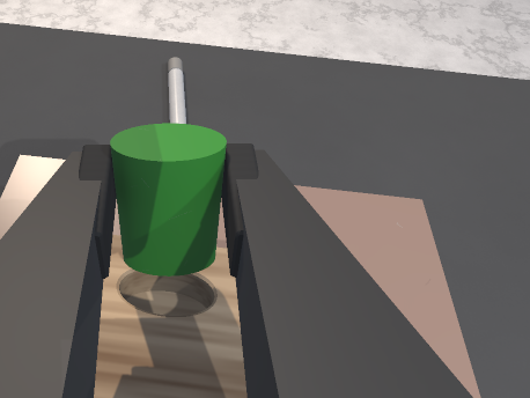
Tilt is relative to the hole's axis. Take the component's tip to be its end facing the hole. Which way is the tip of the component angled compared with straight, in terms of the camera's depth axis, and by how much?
Toward the camera, 5°
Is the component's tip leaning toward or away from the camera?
It's leaning toward the camera.
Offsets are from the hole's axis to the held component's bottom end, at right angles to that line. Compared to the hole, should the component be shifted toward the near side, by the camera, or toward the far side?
Toward the near side, 4.8 mm.
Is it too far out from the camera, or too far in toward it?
Too far out from the camera, 4.8 mm.
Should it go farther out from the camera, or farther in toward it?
Farther in toward the camera, 4.8 mm.
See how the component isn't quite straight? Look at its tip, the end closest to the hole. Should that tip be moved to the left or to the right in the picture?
Left
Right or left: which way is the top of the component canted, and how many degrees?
Left, 2 degrees
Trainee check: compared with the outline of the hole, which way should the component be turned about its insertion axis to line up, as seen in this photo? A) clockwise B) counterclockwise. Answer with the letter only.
A
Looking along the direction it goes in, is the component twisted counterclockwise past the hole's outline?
Yes.
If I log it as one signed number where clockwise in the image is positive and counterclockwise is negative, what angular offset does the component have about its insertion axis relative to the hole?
-7°
